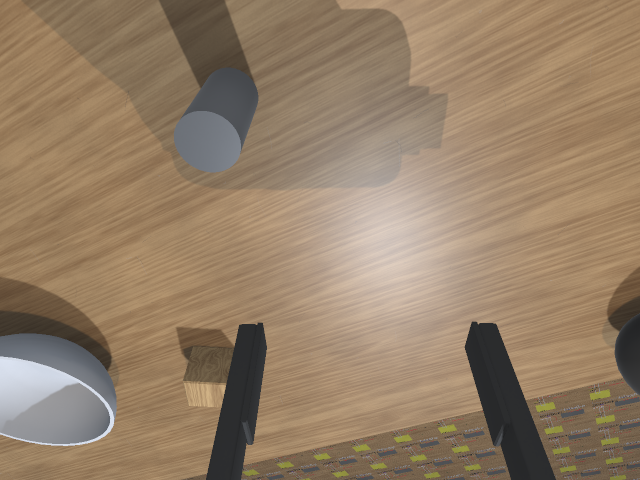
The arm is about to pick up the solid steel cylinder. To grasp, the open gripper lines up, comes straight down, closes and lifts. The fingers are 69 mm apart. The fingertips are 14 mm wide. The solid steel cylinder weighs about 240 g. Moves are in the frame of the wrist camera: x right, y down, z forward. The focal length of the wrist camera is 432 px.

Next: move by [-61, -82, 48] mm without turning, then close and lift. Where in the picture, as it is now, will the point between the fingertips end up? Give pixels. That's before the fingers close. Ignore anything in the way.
[219, 130]

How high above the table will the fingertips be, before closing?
33 mm

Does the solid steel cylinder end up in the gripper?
Yes.

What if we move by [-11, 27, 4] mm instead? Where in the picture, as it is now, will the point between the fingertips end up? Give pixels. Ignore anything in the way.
[334, 408]
